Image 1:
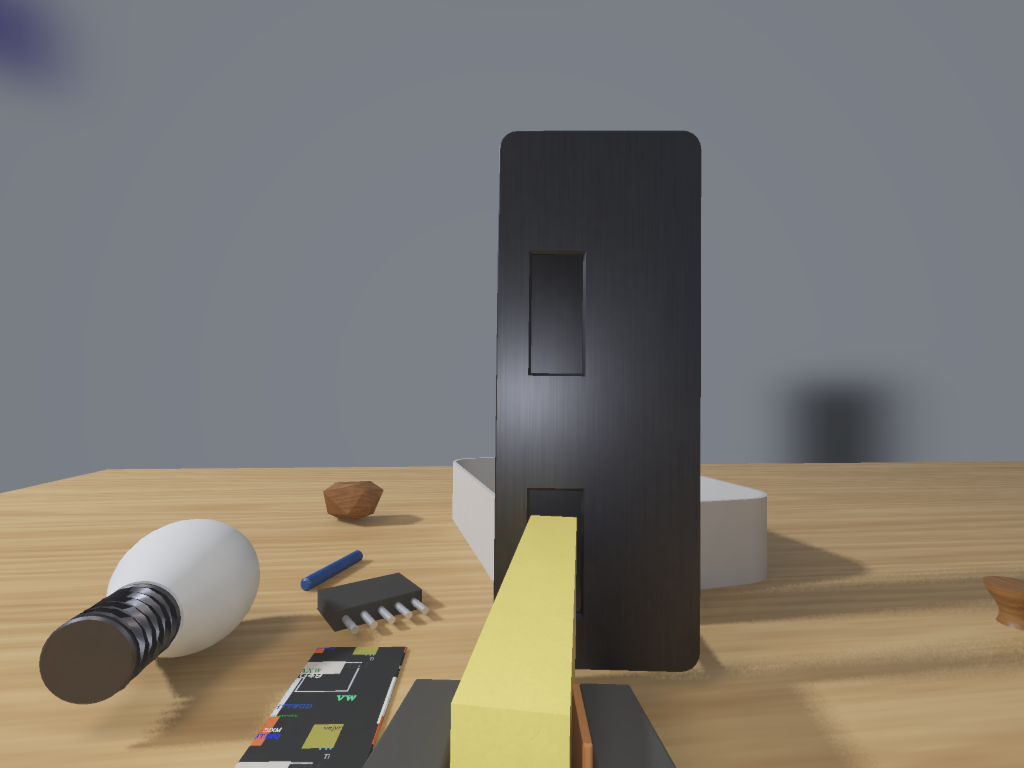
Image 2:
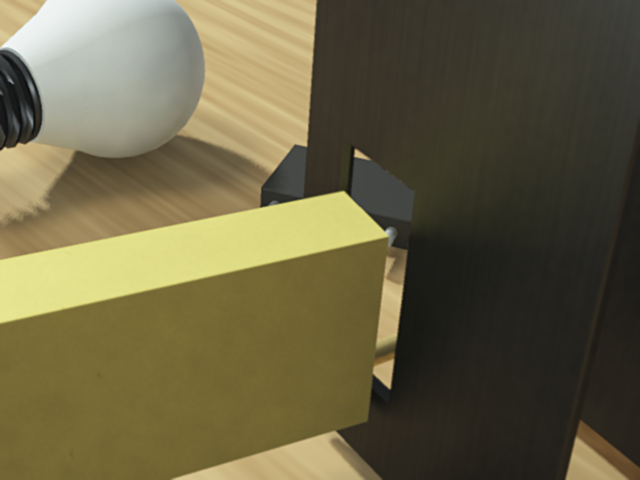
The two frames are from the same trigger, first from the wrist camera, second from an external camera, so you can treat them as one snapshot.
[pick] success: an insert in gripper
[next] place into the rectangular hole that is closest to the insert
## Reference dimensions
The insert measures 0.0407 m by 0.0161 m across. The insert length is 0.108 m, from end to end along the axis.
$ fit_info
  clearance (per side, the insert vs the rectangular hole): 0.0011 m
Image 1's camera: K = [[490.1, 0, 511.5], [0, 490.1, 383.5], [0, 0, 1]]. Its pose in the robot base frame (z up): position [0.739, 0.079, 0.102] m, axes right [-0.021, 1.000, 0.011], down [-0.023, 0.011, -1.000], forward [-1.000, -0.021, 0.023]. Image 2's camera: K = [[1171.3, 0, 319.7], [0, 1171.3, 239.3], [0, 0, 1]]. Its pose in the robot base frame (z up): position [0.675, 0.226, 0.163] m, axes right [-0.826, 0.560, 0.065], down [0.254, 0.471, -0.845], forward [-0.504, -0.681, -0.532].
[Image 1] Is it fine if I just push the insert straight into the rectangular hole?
Not yet. Tilt the insert's tail end 6.3° right, pivoting on its tip. Shift the insert 2.0 mm right and 7.3 mm towards the camera. Then push it straight in.
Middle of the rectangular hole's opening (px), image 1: (555, 552)
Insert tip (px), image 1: (553, 574)
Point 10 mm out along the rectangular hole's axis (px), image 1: (556, 561)
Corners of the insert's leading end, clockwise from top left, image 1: (531, 515), (576, 517), (575, 635), (529, 631)
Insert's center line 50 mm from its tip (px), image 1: (542, 646)
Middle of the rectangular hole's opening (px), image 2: (366, 274)
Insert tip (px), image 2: (355, 309)
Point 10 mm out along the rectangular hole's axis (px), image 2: (320, 290)
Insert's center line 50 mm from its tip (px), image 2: (89, 375)
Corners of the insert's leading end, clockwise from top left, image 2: (343, 191), (389, 236), (367, 421), (327, 371)
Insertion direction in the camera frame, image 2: [0.83, -0.25, 0.50]
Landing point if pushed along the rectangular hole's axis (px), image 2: (360, 307)
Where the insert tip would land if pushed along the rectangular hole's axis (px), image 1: (552, 573)

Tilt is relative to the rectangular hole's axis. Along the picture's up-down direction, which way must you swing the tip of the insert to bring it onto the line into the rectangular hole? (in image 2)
Upward

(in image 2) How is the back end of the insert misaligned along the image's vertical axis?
Tilted up

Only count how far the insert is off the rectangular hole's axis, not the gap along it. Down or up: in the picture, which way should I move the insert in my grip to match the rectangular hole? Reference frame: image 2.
up

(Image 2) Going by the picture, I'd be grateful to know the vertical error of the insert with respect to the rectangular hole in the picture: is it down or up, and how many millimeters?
Down, 5.2 mm
